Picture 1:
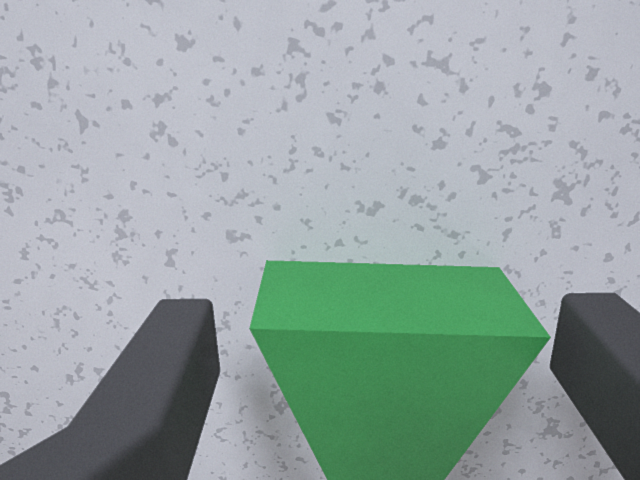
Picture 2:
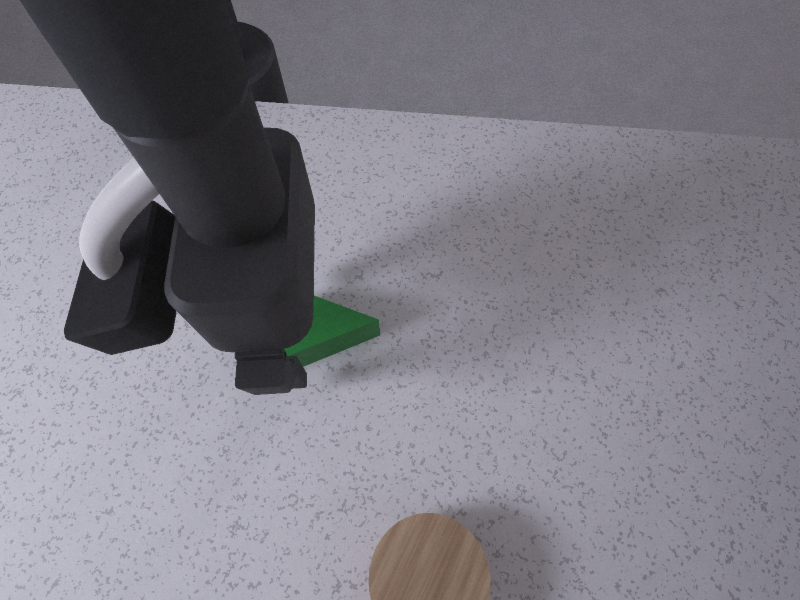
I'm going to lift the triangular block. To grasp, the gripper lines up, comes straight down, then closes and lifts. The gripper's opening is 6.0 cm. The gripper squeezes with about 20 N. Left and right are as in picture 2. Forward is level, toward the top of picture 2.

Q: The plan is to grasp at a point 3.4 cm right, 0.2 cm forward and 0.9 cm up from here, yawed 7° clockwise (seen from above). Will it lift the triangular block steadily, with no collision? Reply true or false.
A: false
